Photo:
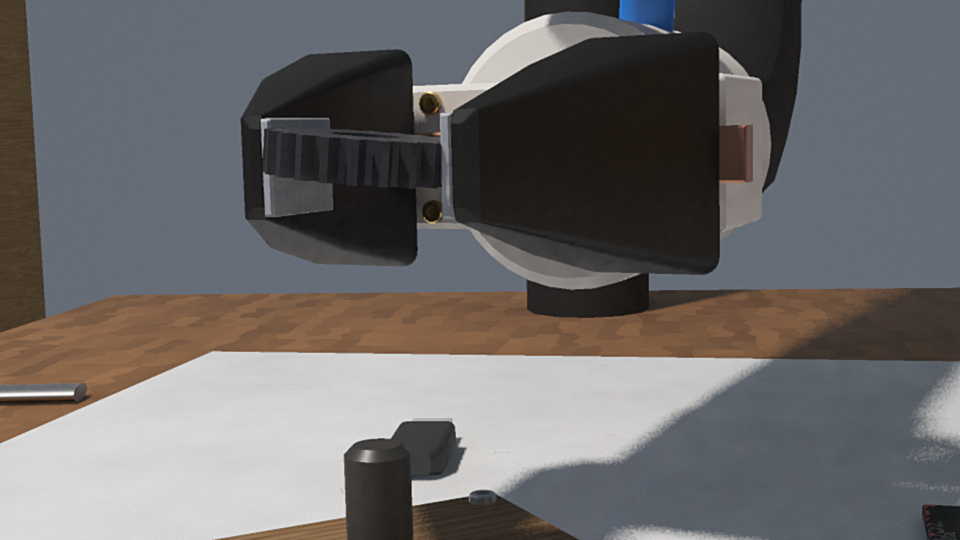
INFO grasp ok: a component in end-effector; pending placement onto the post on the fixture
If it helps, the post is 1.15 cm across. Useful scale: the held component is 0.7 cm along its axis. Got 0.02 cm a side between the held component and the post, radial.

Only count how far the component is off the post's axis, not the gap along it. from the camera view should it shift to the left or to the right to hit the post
to the right
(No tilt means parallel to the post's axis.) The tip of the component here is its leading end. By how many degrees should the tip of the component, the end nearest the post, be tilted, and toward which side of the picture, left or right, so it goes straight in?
5° to the right
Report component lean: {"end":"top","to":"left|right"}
{"end":"top","to":"right"}
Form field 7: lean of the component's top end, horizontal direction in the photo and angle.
Right, 5°
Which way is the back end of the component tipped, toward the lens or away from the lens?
Toward the lens
